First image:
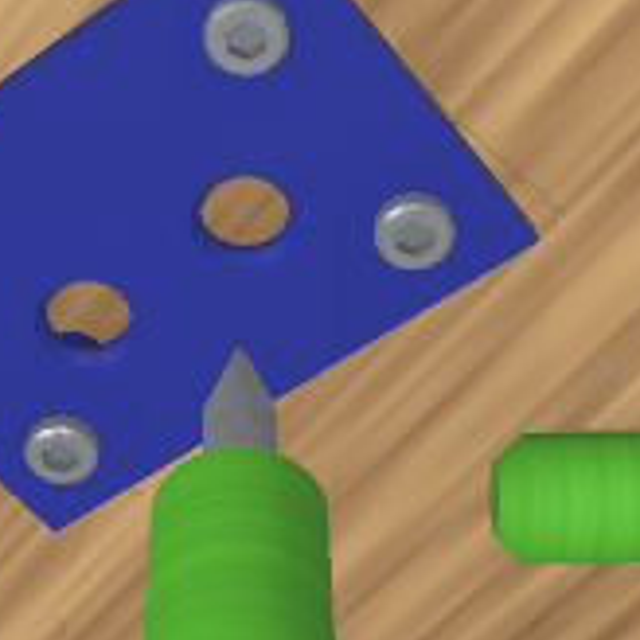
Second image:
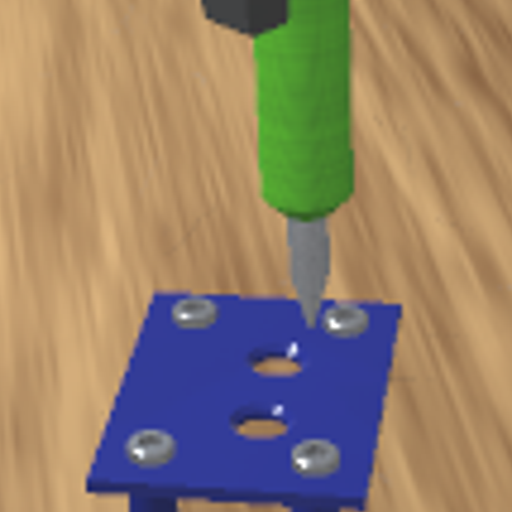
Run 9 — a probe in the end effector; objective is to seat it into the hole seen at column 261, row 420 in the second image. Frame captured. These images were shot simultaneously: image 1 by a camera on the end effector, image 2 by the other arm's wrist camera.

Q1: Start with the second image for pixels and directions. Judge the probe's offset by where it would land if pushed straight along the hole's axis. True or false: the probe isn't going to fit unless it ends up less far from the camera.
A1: True
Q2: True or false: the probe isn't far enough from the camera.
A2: False
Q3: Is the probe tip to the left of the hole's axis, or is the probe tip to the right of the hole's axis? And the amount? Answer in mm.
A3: 5.1 mm right
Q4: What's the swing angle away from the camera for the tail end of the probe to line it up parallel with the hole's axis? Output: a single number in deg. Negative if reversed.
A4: -1
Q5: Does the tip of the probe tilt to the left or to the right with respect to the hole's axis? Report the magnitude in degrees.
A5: 1 degree right
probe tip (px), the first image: (240, 353)
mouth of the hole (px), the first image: (87, 324)
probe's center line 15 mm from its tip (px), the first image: (239, 516)
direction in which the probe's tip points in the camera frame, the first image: [0.00, -0.59, 0.81]
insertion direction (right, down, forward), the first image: [0.00, -0.61, 0.79]
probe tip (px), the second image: (311, 326)
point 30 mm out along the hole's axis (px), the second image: (257, 146)
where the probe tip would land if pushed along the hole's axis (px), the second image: (311, 377)
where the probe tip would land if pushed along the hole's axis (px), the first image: (240, 294)
